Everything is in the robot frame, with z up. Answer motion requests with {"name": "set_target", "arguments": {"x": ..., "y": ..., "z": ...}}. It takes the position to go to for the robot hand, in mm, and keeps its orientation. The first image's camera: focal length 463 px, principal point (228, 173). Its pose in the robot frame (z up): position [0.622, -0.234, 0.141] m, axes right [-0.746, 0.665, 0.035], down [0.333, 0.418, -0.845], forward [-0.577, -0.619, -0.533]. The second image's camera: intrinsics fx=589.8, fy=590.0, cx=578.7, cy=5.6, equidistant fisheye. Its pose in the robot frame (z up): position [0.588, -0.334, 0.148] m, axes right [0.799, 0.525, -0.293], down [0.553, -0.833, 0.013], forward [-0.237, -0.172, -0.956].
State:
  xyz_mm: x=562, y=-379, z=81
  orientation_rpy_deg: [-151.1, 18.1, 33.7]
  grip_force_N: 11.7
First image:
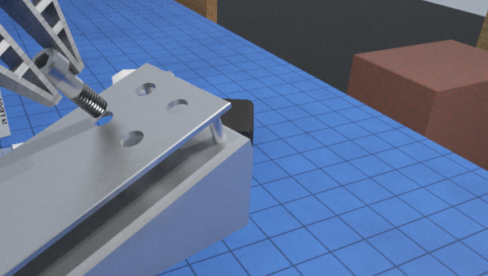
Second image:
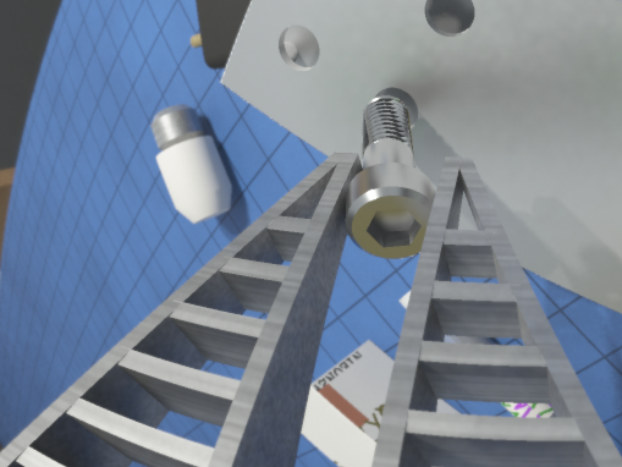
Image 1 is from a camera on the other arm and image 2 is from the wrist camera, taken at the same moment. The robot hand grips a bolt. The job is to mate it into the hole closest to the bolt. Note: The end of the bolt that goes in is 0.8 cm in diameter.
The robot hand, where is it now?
x=562, y=-379, z=81
